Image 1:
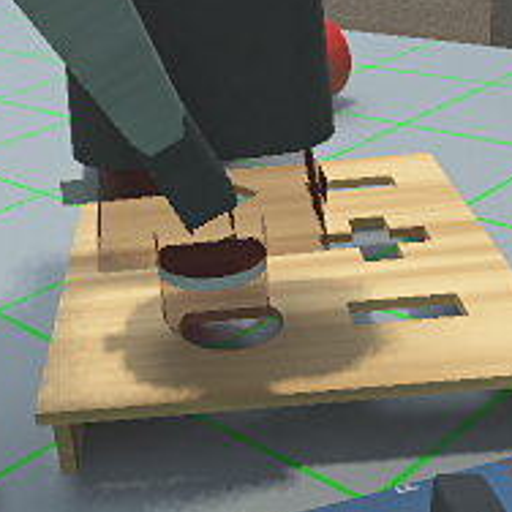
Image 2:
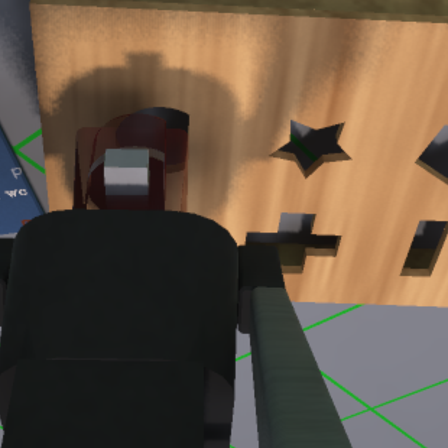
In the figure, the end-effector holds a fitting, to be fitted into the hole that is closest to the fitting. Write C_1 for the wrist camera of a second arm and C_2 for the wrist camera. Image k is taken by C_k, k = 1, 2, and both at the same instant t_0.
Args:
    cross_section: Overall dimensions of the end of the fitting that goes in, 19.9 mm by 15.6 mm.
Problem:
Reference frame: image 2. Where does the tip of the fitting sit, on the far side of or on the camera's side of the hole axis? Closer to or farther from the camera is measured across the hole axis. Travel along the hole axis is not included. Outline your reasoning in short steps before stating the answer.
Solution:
Image 2: tip at (139, 146), hole at (161, 141)
Image 1: tip at (216, 315), hole at (230, 323)
Let g be the gap along the axis, d the offset away from image 2's camera, and s the offset to the right in image 2
s ≈ -4.6 mm
In image 2 it looks 1.2 mm out along the axis: 0.69 g + 0.72 d + 0.01 s = 1.2
In image 1 it looks -2.5 mm across the axis (right is positive): 1.0 d + 0.02 s = -2.5
Solving: g = 4.3 mm, d = -2.4 mm
Answer: Camera's side
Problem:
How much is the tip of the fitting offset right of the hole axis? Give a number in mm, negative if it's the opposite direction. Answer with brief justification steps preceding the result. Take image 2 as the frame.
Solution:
Tip at (139, 146), hole at (161, 141)
Gap along the axis ≈ 4.4 mm
Pushed straight in, it lands at (140, 132)
Its miss has a component of 20.7 px left
Scale that way ≈ 4.55 px/mm
Offset = 20.7 / 4.55 = 4.5 mm
Answer: -4.5
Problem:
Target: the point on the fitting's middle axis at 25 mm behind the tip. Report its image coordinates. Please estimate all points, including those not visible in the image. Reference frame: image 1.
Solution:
(206, 190)
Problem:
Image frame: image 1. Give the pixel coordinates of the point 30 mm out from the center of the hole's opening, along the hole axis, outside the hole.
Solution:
(219, 177)
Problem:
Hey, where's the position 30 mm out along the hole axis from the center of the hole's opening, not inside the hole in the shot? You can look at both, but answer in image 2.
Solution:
(155, 249)
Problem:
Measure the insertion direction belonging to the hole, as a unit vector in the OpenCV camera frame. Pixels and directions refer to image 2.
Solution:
[0.00, -0.66, 0.75]
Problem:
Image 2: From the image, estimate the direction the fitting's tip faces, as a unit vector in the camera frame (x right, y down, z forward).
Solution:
[0.00, -0.66, 0.75]
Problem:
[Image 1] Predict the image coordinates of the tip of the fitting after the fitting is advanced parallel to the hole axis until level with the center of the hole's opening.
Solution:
(218, 335)
